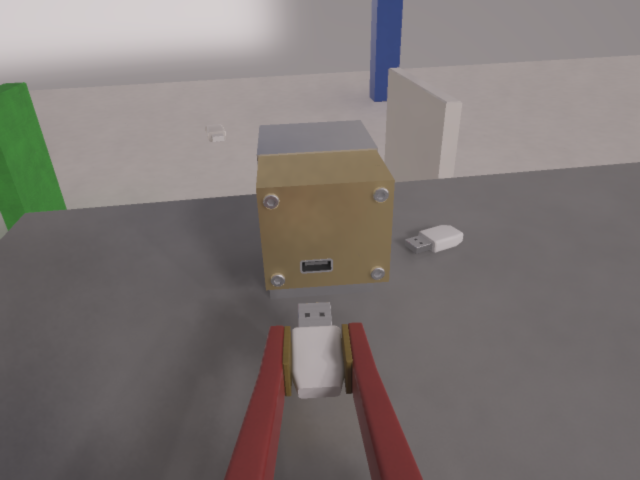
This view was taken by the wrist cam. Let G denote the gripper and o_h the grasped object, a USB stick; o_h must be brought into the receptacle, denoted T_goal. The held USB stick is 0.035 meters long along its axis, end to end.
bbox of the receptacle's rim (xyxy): [301, 260, 331, 271]

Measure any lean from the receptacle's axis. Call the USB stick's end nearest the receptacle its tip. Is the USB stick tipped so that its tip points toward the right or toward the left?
Its tip points toward the right.

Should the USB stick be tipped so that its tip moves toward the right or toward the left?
Its tip should move toward the left.
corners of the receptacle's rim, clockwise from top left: [301, 262], [331, 260], [331, 269], [302, 271]
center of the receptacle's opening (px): [316, 266]
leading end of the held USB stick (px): [314, 306]
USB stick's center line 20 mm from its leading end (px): [316, 352]
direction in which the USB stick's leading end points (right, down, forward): [-0.05, -0.69, 0.72]

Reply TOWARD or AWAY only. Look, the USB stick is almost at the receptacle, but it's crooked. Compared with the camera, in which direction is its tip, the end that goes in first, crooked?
TOWARD

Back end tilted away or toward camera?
away
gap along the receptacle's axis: 27.1 mm

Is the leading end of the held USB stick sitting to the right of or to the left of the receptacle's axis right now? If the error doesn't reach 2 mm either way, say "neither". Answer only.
left
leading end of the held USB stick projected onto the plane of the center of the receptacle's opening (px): [309, 267]
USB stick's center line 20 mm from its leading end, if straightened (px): [318, 342]
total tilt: 15 degrees
